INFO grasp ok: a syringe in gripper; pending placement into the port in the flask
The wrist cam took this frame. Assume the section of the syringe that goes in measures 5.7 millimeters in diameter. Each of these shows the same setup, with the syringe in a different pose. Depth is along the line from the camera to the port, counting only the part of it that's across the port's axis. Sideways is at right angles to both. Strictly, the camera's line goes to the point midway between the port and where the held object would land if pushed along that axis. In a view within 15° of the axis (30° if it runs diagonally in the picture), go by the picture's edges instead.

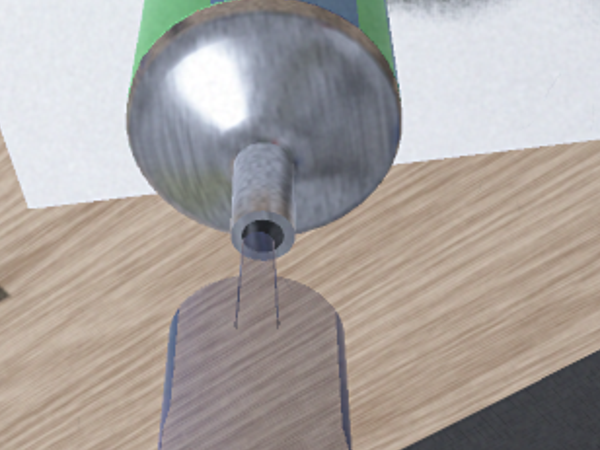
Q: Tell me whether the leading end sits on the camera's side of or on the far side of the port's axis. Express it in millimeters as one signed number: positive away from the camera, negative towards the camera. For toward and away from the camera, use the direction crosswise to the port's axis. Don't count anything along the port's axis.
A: -4.3
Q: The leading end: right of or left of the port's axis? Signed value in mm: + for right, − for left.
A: -0.6
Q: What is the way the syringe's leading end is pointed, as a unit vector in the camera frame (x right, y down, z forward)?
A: [0.00, -0.62, 0.78]

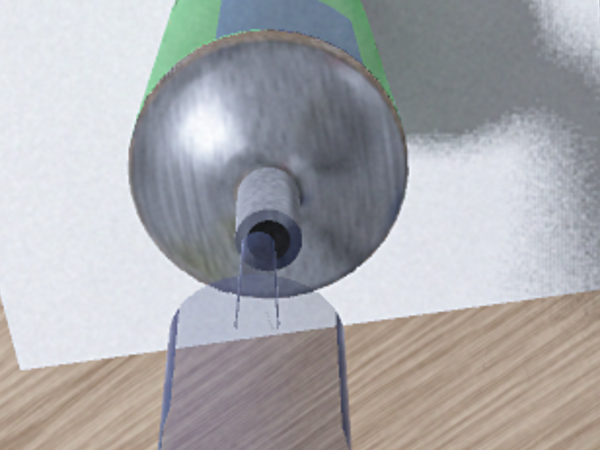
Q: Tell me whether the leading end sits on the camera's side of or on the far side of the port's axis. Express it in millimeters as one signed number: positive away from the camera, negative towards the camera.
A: 0.0
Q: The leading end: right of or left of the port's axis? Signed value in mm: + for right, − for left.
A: -1.4
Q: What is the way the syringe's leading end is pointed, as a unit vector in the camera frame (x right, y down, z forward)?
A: [0.00, -0.62, 0.78]

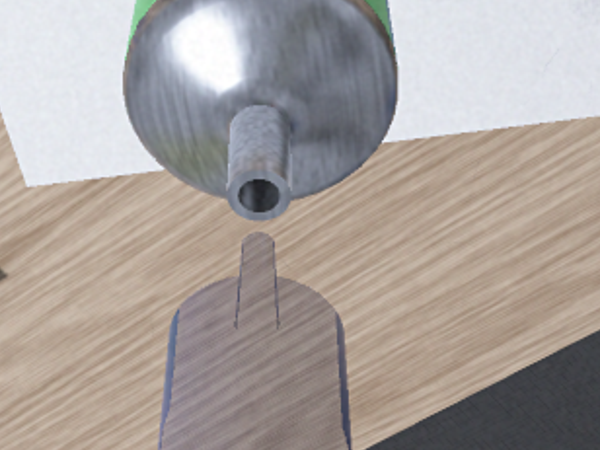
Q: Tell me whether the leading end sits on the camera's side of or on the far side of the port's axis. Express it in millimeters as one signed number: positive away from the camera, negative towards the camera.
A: 0.0
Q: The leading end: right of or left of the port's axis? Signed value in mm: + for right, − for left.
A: 0.0
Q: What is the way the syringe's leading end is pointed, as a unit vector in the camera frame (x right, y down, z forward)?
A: [0.00, -0.62, 0.78]

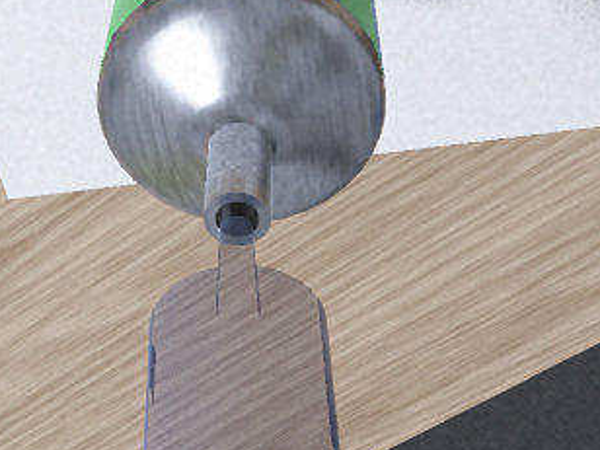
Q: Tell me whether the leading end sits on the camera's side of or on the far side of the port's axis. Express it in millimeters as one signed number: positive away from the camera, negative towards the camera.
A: -0.1
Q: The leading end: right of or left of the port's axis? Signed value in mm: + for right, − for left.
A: -0.1
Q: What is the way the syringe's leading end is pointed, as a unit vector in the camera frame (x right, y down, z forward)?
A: [-0.04, -0.66, 0.75]

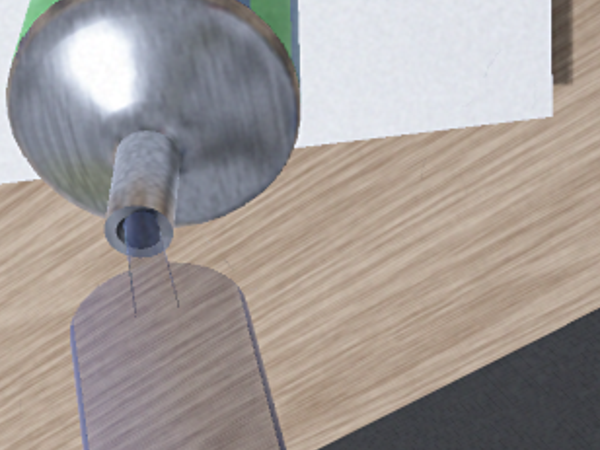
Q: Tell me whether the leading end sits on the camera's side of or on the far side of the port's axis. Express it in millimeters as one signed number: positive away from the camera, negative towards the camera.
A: -2.1
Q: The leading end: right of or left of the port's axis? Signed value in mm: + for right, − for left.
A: 0.1
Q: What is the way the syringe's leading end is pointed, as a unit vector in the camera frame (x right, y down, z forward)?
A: [-0.21, -0.67, 0.72]

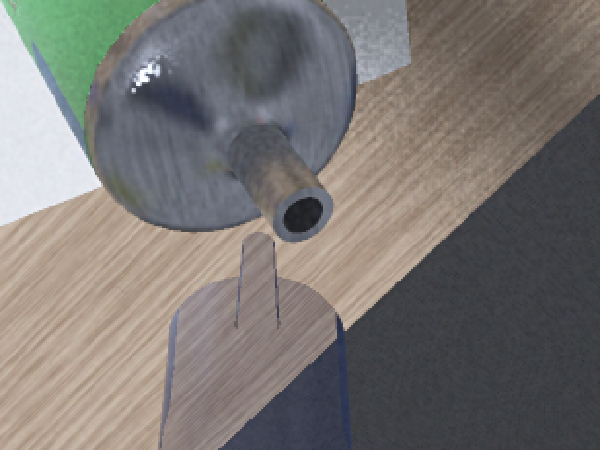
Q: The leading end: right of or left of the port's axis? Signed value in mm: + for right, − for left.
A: -7.5
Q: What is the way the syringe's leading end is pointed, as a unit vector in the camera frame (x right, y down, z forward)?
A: [0.00, -0.62, 0.78]

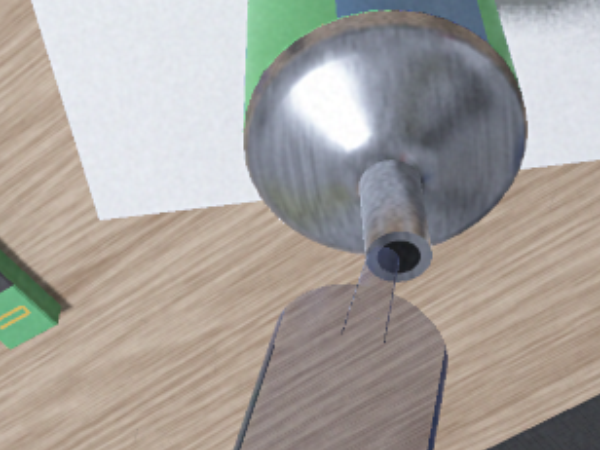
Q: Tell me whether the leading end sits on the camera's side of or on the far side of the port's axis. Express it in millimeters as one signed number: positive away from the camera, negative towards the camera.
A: -2.6
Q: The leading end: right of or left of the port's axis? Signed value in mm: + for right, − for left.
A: -2.2
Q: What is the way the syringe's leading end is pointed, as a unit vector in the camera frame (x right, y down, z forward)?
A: [0.23, -0.59, 0.78]

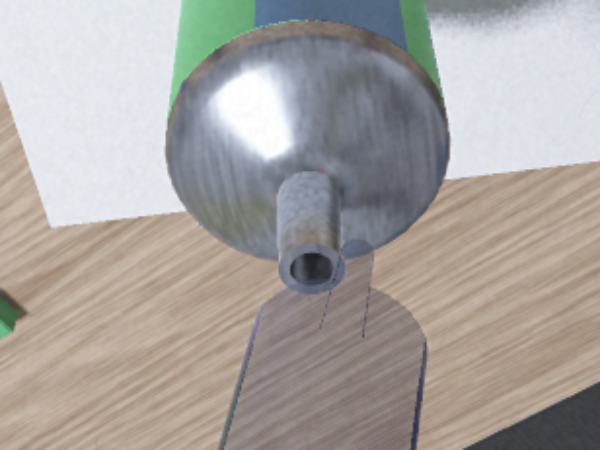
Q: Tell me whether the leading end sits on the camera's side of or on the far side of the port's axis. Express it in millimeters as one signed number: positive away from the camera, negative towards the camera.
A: -3.2
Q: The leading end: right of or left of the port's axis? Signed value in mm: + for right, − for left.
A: 6.6
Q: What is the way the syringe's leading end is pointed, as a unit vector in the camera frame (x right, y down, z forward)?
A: [0.18, -0.61, 0.78]
